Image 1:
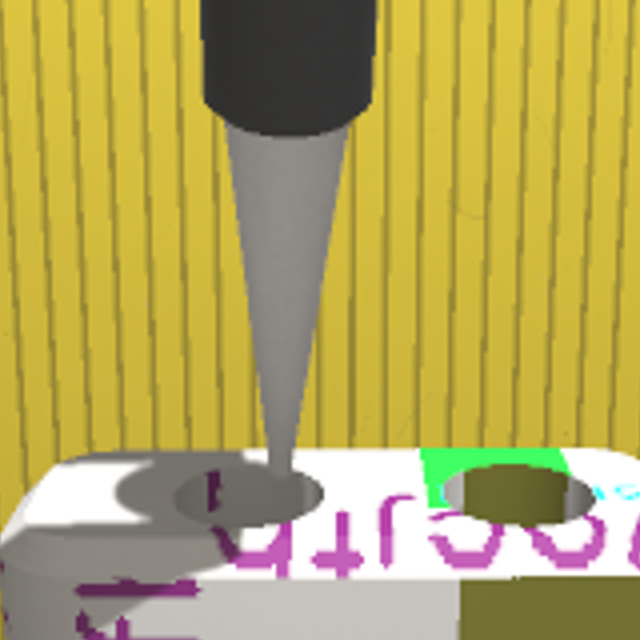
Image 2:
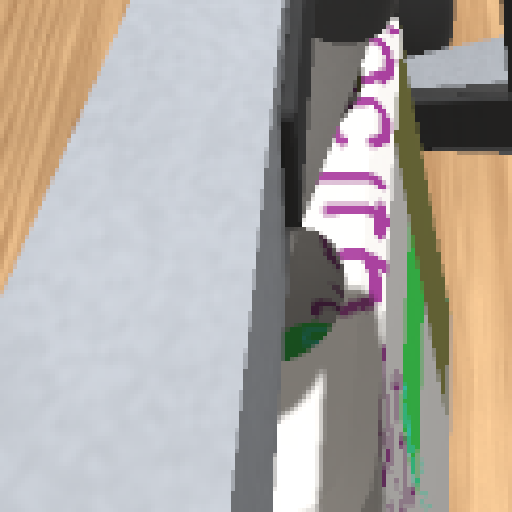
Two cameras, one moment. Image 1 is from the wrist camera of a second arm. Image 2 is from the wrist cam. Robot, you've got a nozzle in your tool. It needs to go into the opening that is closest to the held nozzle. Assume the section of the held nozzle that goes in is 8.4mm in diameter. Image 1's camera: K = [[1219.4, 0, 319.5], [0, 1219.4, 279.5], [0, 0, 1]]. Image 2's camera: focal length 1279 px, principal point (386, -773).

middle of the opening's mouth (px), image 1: (248, 494)
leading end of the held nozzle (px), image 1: (280, 470)
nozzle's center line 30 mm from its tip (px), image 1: (286, 121)
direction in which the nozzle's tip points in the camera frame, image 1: [-0.03, 0.85, 0.53]
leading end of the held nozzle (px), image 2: (283, 248)
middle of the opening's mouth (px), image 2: (284, 290)
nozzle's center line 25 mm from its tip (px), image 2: (325, 49)
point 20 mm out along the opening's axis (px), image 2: (249, 138)
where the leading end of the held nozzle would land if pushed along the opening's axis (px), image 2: (287, 262)
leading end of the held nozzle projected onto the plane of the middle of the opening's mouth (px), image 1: (280, 494)

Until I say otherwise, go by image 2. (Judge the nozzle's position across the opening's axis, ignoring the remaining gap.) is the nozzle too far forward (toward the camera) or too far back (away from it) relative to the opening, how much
too far back, 2.4 mm

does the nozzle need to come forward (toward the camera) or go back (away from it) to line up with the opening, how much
forward, 2.4 mm

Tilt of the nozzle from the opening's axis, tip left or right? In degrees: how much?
left, 18°

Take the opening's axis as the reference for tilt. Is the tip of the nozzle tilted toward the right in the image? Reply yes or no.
no
